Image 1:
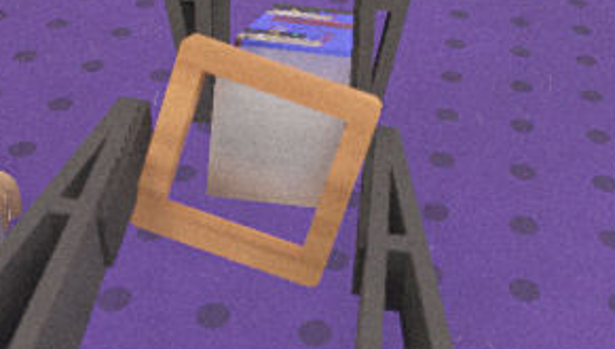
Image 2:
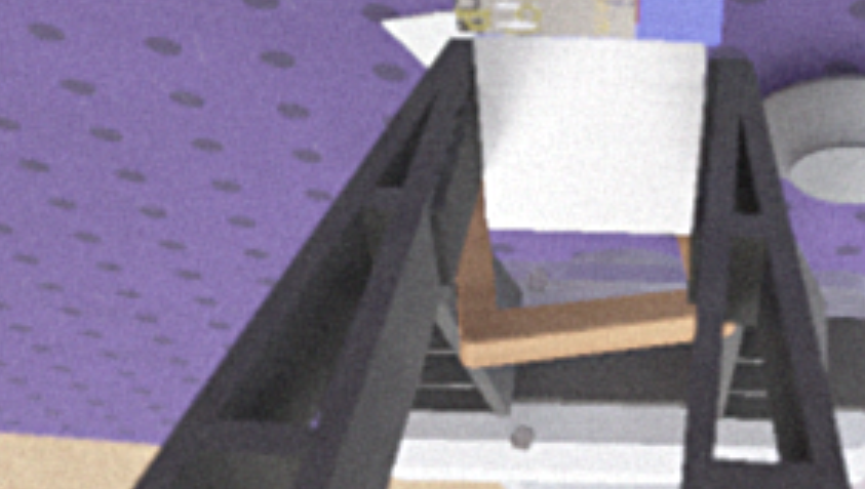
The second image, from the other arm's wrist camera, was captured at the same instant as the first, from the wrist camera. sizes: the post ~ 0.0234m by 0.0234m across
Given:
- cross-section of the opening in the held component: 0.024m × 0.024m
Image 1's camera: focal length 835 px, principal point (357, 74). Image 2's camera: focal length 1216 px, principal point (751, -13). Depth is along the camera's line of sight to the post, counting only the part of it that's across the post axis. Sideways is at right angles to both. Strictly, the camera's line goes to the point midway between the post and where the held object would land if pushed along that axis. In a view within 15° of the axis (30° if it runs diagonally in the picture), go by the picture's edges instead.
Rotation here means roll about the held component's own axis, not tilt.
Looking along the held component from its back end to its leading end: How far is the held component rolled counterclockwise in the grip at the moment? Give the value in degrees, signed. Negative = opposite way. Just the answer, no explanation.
-13
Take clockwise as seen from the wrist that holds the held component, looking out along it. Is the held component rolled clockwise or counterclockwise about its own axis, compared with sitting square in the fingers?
Clockwise
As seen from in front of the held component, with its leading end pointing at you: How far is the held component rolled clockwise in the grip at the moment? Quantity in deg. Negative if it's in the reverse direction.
-13
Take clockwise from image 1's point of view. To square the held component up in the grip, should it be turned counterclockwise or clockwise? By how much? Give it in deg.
13° counterclockwise
